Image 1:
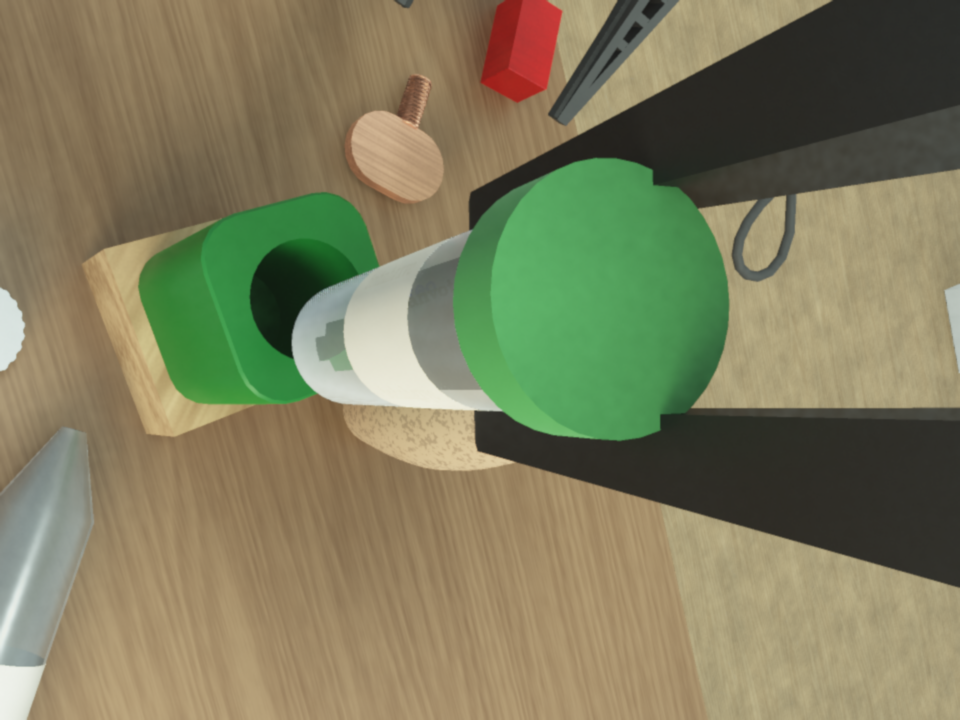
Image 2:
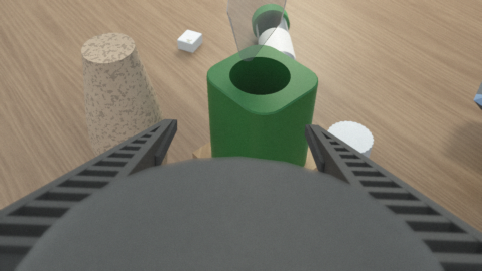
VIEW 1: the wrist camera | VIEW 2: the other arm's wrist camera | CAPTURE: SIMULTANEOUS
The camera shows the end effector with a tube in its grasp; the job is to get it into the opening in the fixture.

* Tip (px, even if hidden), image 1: (324, 348)
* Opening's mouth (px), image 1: (309, 300)
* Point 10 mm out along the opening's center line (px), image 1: (326, 296)
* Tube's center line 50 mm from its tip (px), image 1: (387, 337)
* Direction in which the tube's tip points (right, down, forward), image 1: [-0.42, 0.03, 0.91]
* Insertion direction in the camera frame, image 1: [-0.57, 0.04, 0.82]
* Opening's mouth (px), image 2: (259, 74)
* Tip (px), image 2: (246, 57)
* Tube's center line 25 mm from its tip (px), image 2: (254, 14)
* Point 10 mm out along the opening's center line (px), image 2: (260, 59)
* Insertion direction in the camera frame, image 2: [0.00, 0.70, 0.71]
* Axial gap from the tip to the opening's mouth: 3.1 mm
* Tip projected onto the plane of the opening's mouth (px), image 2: (246, 62)
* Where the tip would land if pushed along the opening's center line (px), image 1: (319, 349)
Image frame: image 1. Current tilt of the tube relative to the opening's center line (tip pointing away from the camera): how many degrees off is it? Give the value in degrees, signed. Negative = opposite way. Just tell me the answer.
9.6
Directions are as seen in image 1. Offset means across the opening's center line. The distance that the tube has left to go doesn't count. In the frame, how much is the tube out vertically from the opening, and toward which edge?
12.7 mm, toward the bottom edge
